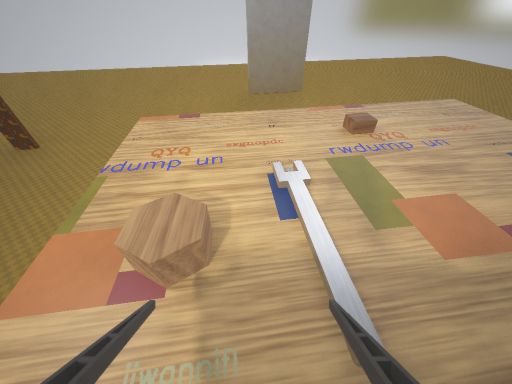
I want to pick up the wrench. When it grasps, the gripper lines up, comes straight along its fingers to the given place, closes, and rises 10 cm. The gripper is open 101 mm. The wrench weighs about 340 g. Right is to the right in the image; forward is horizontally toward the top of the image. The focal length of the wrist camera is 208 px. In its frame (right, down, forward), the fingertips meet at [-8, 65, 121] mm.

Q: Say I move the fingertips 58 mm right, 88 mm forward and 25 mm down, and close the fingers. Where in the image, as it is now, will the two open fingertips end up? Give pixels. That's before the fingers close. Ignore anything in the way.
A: [255, 218] and [359, 217]

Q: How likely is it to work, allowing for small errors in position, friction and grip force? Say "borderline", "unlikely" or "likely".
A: borderline
